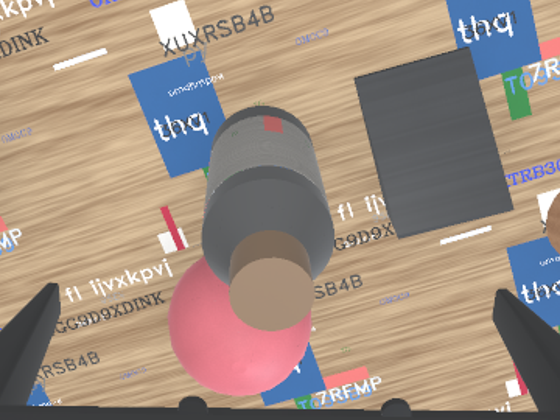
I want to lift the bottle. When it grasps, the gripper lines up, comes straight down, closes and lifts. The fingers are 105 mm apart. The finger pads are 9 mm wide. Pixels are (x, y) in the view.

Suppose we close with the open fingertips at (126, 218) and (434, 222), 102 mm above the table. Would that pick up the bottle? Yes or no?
No
